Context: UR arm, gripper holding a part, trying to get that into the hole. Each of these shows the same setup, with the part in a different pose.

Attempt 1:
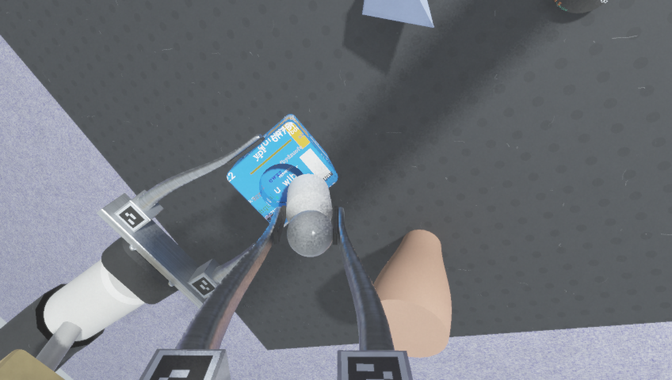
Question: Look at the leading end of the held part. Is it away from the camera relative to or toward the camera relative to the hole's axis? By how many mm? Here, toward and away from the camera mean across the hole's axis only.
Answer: Away, 2.9 mm
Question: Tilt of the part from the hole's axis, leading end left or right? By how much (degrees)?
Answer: Right, 1.2°
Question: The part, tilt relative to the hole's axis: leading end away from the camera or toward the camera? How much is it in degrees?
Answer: Toward, 7.7°
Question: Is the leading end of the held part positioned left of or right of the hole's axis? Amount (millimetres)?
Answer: Right, 13.8 mm

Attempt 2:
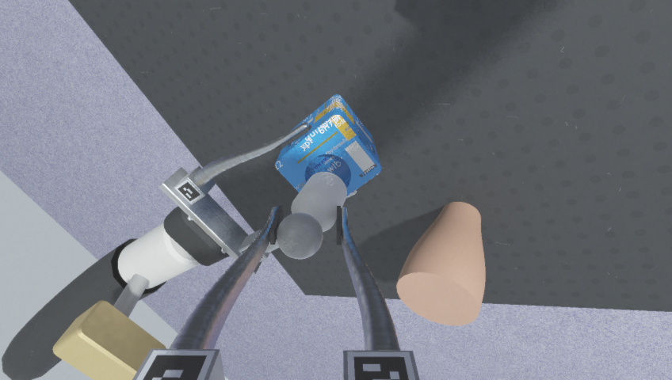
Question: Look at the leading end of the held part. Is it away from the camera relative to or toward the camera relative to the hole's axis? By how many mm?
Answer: Away, 3.5 mm
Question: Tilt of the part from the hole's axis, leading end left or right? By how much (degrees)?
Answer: Right, 14.1°
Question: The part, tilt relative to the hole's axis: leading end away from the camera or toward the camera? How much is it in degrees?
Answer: Toward, 5.0°
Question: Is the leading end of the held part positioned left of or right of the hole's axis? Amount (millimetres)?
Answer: 0.0 mm

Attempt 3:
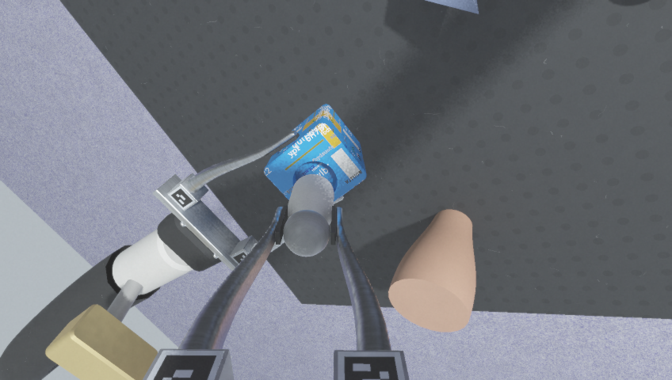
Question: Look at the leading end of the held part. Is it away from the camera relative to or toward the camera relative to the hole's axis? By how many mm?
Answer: 0.0 mm
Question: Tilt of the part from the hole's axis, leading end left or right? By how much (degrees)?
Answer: 0.0°
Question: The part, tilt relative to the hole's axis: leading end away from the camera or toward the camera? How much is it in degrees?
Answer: 0.0°
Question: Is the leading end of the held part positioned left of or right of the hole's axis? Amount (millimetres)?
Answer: 0.0 mm

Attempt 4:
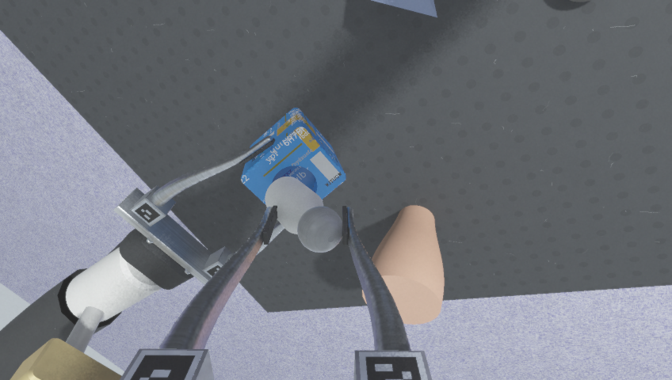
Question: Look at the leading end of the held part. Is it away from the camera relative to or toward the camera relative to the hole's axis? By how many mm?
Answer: Toward, 0.8 mm
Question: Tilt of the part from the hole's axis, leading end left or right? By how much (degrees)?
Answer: Left, 20.4°
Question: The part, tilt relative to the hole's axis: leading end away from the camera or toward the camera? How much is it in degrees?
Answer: Away, 0.7°
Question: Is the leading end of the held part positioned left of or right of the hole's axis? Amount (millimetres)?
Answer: Left, 5.7 mm

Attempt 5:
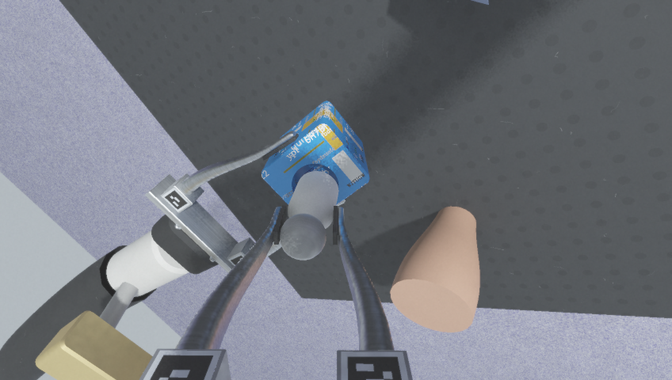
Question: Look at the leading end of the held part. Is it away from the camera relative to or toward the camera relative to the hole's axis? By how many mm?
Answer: Toward, 0.5 mm
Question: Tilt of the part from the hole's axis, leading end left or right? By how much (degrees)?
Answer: Right, 5.2°
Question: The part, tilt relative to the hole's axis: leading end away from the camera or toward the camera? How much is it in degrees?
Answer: Toward, 5.1°
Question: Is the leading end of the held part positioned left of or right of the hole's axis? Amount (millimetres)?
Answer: Right, 1.8 mm

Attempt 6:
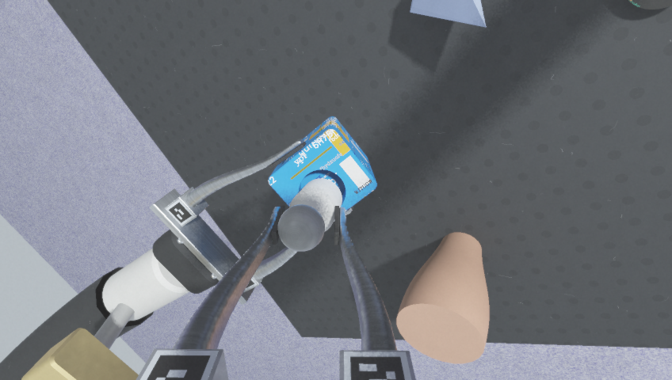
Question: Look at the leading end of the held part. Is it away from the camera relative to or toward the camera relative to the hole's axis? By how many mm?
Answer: Away, 2.3 mm
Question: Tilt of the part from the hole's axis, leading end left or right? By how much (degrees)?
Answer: Right, 9.7°
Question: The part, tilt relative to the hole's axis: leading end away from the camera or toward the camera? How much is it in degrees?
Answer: Away, 0.3°

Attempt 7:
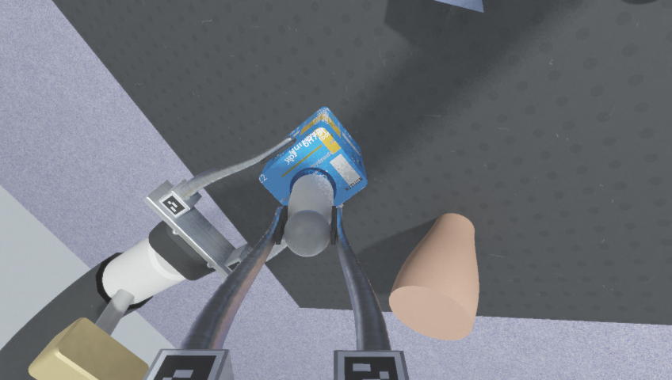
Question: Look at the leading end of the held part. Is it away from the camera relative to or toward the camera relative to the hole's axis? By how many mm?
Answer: Away, 0.2 mm
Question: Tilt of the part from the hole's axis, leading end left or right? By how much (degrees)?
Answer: Left, 0.4°
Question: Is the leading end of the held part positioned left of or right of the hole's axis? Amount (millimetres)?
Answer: Right, 0.1 mm

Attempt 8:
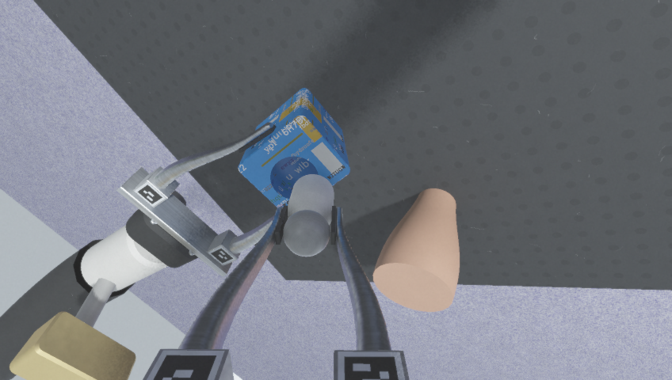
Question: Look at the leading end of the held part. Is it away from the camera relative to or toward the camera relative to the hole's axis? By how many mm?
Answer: Away, 6.5 mm
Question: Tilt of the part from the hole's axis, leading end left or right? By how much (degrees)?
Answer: Right, 3.7°
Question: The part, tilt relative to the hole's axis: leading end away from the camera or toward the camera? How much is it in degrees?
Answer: Away, 4.9°
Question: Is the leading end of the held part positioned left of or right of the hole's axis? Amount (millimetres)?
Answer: Right, 10.7 mm
